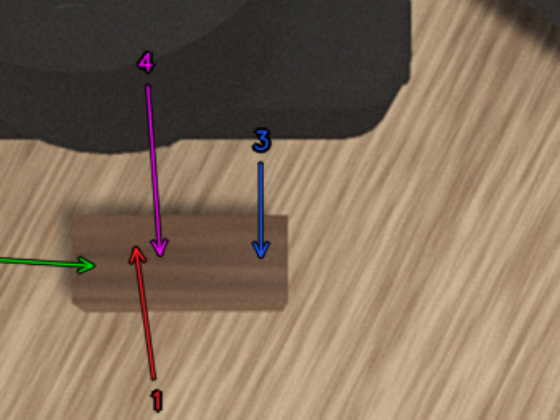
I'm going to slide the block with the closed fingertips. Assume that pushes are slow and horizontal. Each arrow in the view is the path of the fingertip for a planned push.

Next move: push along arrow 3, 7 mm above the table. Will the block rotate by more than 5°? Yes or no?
Yes

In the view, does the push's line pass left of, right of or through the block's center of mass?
Right of it

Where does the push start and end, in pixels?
From (260, 163) to (261, 256)
